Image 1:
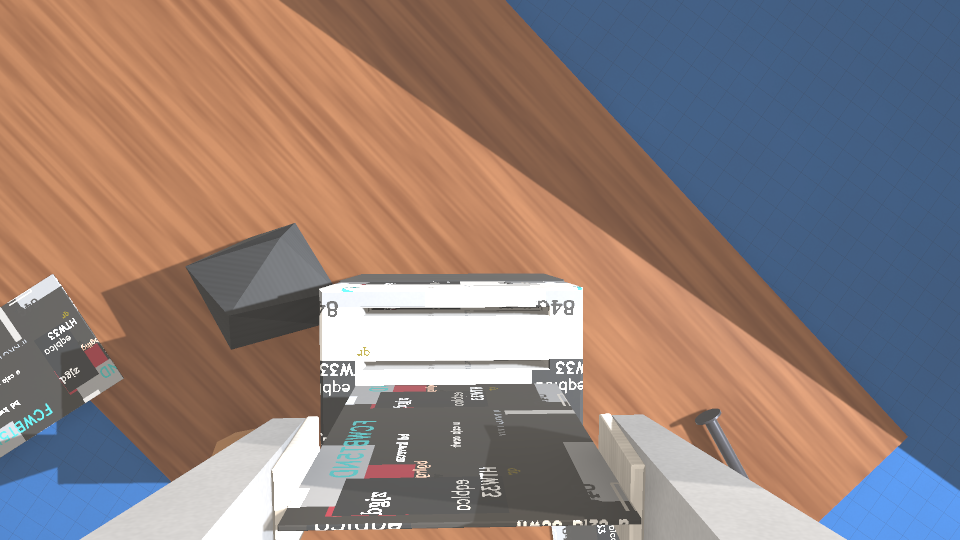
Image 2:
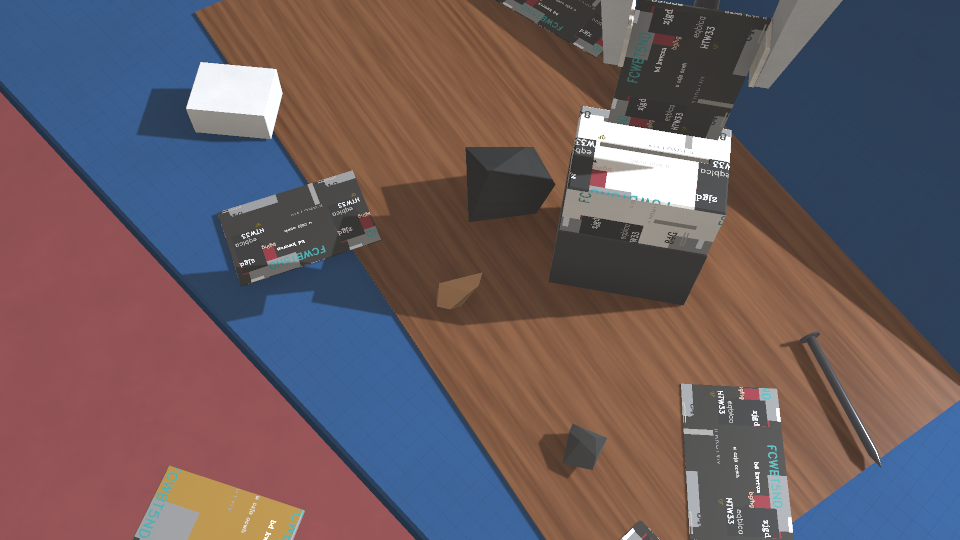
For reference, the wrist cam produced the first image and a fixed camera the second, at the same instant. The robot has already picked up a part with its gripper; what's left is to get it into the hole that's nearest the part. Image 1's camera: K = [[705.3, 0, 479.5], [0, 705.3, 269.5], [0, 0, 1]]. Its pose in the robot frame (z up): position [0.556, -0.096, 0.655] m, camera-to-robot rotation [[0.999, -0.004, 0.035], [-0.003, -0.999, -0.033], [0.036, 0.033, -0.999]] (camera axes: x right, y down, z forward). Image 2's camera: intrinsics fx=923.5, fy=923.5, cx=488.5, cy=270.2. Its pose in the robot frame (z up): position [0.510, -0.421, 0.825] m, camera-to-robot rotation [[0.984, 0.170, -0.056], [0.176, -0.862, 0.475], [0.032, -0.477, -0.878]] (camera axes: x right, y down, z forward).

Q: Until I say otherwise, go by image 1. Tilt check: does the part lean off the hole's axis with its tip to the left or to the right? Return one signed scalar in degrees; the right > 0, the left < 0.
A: -0.3
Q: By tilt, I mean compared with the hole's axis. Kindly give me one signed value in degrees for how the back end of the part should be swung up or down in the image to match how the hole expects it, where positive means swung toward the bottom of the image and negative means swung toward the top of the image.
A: -2.5°
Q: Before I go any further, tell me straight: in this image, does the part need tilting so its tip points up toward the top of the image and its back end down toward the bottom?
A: No
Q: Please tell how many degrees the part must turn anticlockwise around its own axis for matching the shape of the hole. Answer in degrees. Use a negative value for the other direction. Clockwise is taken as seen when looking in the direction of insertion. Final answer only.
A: 0.0
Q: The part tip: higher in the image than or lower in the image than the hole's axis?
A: Lower
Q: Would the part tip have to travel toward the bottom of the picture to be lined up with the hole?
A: No
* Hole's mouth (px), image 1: x=455, y=365
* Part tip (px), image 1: x=456, y=385
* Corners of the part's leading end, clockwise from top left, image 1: x=361, y=385, x=551, y=383, x=551, y=386, x=361, y=388
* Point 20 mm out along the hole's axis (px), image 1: x=456, y=377
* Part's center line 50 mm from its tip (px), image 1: x=458, y=446
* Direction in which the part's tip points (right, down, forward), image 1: [-0.04, -0.08, 1.00]
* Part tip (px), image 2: x=662, y=130
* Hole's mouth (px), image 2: x=654, y=152
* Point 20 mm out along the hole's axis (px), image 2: x=662, y=128
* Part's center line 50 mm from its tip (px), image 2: x=685, y=65
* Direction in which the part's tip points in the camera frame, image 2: [-0.03, 0.44, 0.90]
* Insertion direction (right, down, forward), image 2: [-0.03, 0.48, 0.88]
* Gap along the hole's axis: 20.8 mm
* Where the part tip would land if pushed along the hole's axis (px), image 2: x=654, y=155
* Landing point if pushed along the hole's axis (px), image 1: x=456, y=372
